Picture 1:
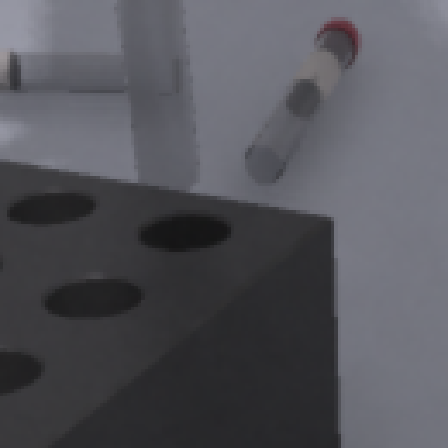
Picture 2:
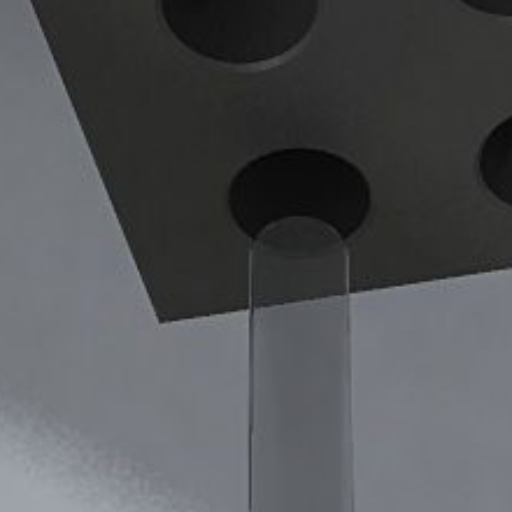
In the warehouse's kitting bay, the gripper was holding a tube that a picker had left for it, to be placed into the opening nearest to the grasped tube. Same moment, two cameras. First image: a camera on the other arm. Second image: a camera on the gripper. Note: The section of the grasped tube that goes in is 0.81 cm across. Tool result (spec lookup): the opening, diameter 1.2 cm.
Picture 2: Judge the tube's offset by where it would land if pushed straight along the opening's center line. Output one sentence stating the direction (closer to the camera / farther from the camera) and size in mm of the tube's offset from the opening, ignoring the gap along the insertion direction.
The tube is 2 mm closer to the camera.
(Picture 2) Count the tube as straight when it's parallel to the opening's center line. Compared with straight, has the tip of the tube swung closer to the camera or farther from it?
farther
